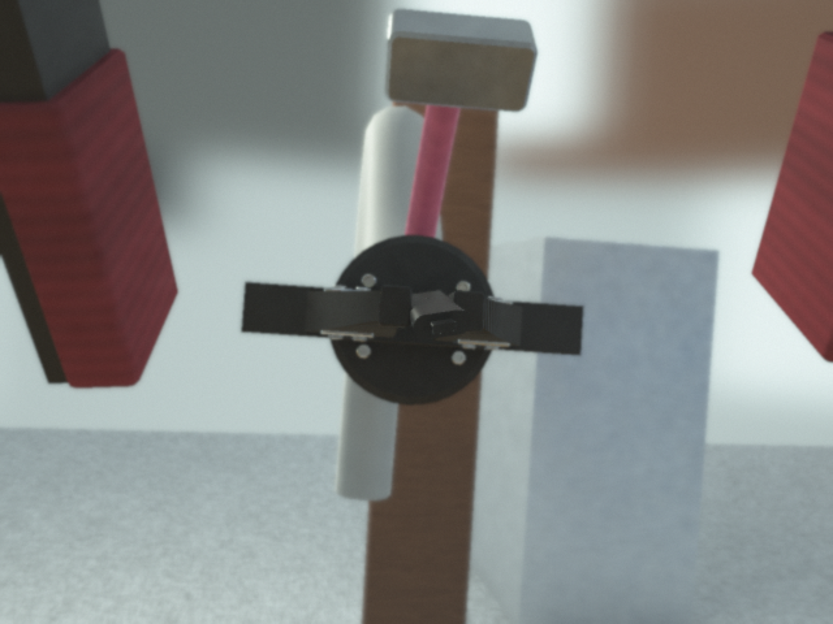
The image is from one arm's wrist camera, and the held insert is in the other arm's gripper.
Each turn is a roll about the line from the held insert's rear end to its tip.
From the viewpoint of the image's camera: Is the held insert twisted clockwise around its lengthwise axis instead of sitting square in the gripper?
no
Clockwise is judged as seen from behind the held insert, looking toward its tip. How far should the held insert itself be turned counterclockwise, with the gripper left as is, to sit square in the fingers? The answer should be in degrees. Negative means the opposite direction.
13
